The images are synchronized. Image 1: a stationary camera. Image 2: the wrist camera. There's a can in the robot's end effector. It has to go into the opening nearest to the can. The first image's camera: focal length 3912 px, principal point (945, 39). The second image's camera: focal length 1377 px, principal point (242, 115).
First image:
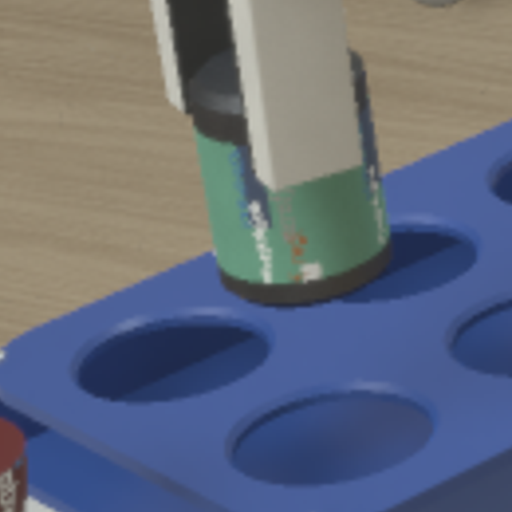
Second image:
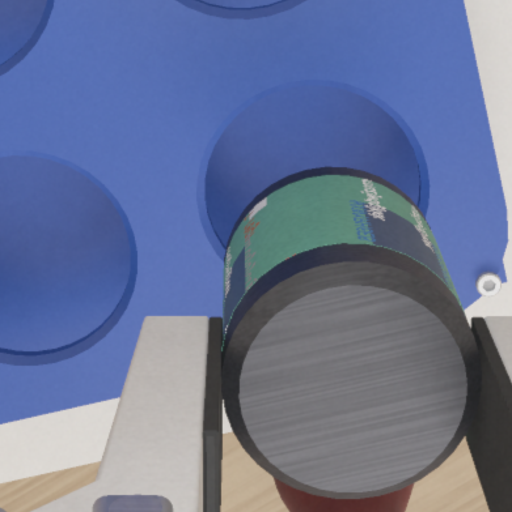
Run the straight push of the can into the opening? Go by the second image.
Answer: Yes. It's lined up and straight, so slide it straight in.
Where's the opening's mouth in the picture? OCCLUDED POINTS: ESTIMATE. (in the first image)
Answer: (331, 432)
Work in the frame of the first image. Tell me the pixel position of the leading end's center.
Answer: (308, 273)
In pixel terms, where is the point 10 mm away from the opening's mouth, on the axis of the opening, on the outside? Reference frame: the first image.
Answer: (324, 381)
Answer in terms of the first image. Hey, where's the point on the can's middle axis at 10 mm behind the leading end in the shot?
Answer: (299, 221)
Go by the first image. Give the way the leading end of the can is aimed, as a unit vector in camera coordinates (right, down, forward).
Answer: [0.08, 0.91, 0.40]
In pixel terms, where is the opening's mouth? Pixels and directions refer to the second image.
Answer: (313, 192)
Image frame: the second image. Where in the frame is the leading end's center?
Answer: (329, 263)
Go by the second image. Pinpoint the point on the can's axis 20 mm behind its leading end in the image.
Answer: (340, 321)
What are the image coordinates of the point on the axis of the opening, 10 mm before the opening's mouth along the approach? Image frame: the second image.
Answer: (316, 212)
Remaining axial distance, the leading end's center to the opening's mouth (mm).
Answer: 31.3 mm
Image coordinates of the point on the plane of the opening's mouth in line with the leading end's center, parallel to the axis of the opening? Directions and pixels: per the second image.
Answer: (317, 193)
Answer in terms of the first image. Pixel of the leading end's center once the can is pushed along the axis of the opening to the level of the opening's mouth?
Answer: (333, 433)
